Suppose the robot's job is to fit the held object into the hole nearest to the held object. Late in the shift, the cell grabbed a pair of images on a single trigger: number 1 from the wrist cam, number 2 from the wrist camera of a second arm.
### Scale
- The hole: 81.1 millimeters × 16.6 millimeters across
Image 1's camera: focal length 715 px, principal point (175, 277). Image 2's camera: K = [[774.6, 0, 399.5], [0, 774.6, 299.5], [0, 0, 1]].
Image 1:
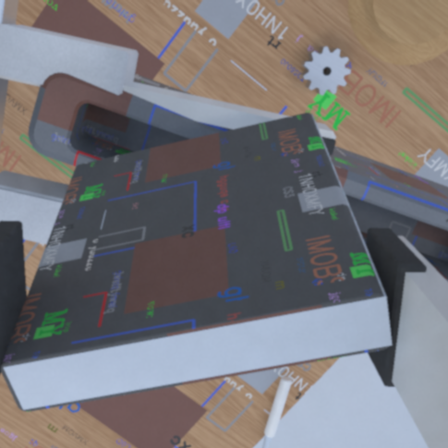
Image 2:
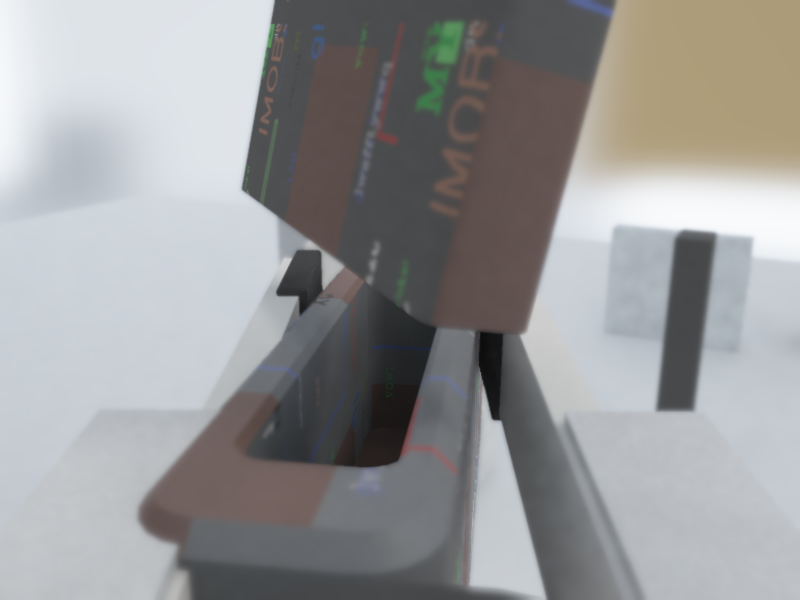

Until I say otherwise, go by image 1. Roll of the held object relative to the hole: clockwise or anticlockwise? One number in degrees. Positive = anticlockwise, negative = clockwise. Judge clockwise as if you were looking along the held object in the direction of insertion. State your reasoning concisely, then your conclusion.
Across its leading end, its midline runs from (79, 184) to (315, 131)
Matched to the hole, that would run from (77, 119) to (305, 195)
So it's rolled about 33° anticlockwise
Final answer: 33

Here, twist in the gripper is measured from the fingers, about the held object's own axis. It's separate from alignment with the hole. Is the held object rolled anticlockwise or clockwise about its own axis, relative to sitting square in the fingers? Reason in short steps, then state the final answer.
Across its leading end, its midline runs from (79, 184) to (315, 131)
Square in the fingers, that would run from (74, 156) to (315, 160)
So it's rolled about 14° anticlockwise
Final answer: anticlockwise

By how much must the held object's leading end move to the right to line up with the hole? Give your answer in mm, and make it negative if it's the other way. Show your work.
Leading end at (194, 158), hole at (186, 163)
Gap along the axis ≈ 13.5 mm
Pushed straight in, it lands at (194, 151)
Its miss has a component of 8.3 px to the right
Scale that way ≈ 2.92 px/mm
Offset = 8.3 / 2.92 = 2.8 mm
Final answer: -2.8

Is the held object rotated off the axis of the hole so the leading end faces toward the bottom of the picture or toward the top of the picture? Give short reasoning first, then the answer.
Leading end at (194, 158)
50 mm back along its center line: (193, 231)
If it were straight, that would be at (193, 192)
The difference has a component of 39.9 px toward the bottom of the picture
At about 3.73 px/mm, that's 39.9 / 3.73 = 10.7 mm
Its back end leans asin(10.7 / 50) = 12° that way, so its leading end points toward the top of the picture
Final answer: up

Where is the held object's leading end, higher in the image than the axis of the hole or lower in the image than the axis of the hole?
higher

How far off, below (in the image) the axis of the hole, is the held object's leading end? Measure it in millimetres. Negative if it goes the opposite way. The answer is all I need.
-4.2
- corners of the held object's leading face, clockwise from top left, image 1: (73, 165), (312, 110), (318, 151), (86, 202)
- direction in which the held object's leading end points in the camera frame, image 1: [0.03, -0.52, 0.85]
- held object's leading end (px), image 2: (347, 243)
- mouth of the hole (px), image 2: (378, 334)
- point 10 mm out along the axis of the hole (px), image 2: (378, 269)
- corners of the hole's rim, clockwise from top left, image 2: (369, 269), (451, 272), (395, 465), (235, 453)
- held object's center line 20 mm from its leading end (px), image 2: (375, 108)
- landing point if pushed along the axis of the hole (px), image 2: (348, 329)
